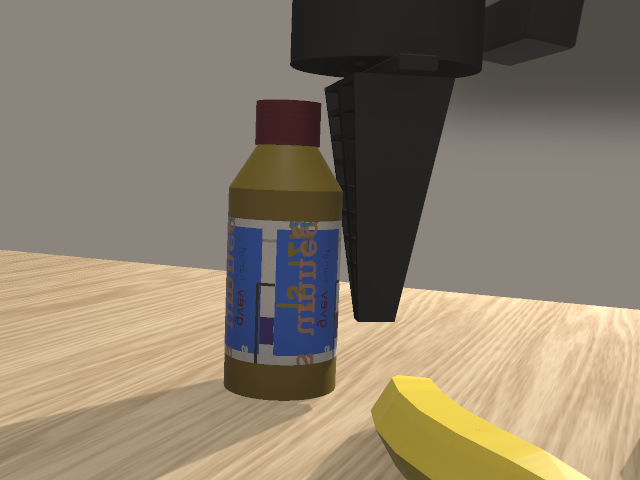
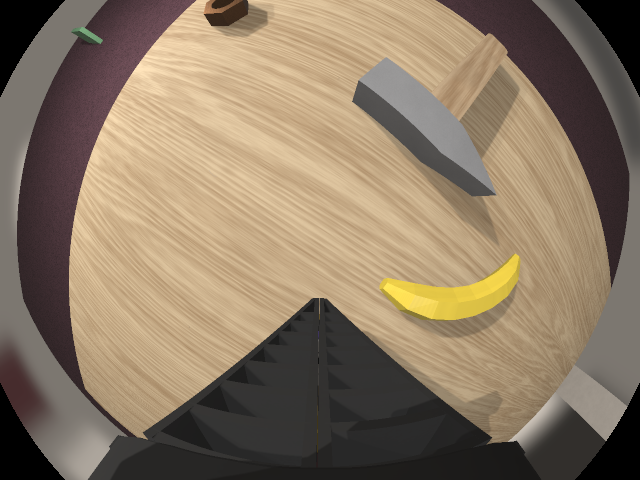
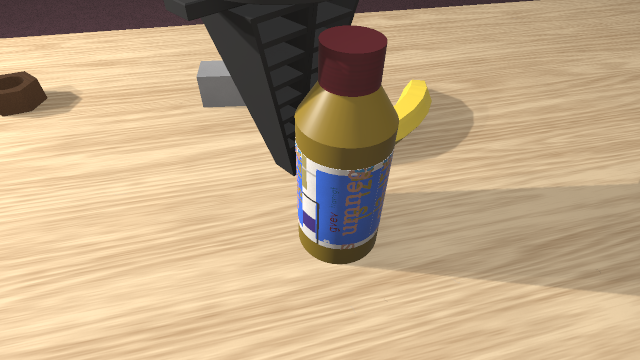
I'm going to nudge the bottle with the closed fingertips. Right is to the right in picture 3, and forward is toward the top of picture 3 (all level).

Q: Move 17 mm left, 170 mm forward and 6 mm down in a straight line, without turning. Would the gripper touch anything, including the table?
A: Yes.
